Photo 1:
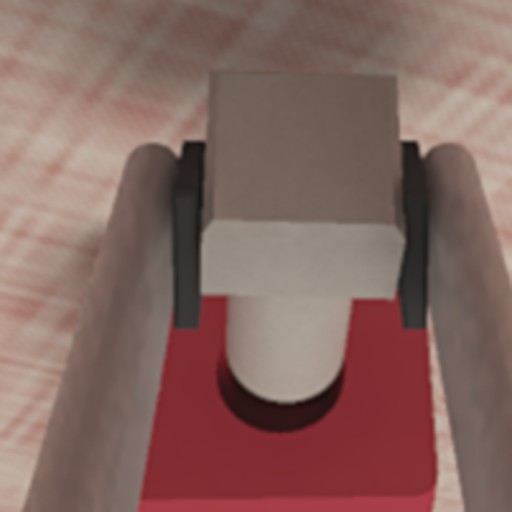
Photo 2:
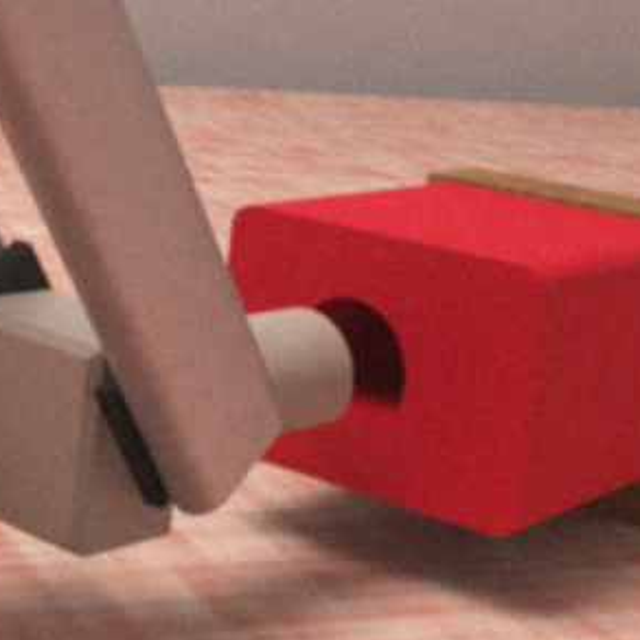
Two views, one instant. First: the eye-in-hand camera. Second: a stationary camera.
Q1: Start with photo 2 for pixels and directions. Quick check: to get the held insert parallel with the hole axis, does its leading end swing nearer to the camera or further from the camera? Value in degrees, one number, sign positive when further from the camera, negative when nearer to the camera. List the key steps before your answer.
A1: If it were straight, the held insert would be seen about 38° from end-on
It's seen about 40° from end-on
Its rear end leans 40 - 38 = 2° further from the camera, so its leading end points nearer to the camera
Answer: 2
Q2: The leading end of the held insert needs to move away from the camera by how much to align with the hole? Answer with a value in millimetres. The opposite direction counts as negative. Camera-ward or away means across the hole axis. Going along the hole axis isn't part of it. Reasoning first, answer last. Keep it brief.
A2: Photo 2: leading end at (304, 371), hole at (346, 366)
Photo 1: leading end at (285, 347), hole at (280, 372)
Let g be the gap along the axis, d the offset away from photo 2's camera, and s the offset downward in photo 2
s ≈ -0.6 mm
In photo 2 it looks 4.5 mm out along the axis: 0.59 g + 0.81 d = 4.5
In photo 1 it looks 0.6 mm across the axis (right is positive): 0.92 d - 0.39 s = 0.6
Solving: g = 7.1 mm, d = 0.4 mm
Answer: -0.4
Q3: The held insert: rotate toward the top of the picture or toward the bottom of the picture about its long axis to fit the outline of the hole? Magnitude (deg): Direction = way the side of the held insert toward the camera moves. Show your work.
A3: Across its leading end, its midline runs from (299, 419) to (310, 322)
Matched to the hole, that would run from (299, 419) to (309, 322)
So it's rolled about 1° toward the bottom of the picture
Answer: 1 degree up
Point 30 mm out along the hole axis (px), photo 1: (278, 240)
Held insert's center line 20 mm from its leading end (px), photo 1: (293, 259)
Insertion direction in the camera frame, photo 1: [0.00, 0.66, 0.75]
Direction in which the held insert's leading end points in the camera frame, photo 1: [-0.05, 0.65, 0.76]
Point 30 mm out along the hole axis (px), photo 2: (168, 409)
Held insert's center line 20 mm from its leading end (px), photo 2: (176, 395)
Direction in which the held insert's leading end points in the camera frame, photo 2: [0.63, -0.01, 0.78]
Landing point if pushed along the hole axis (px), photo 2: (343, 361)
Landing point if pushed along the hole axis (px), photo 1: (285, 375)
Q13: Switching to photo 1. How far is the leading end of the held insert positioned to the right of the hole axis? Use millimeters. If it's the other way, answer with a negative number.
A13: 0.6
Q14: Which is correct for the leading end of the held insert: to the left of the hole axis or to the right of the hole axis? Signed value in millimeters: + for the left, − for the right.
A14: -0.6
